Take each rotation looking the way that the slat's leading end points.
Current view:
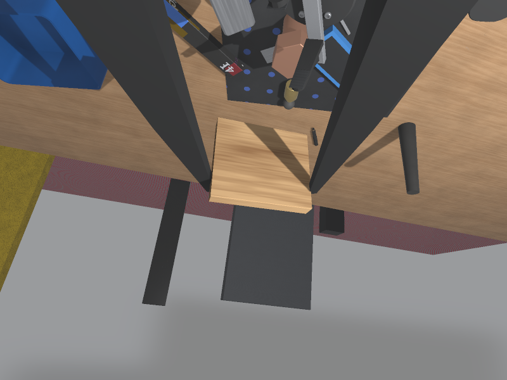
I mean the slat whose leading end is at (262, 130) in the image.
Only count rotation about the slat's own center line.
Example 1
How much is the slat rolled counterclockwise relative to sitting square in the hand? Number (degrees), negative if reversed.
-17
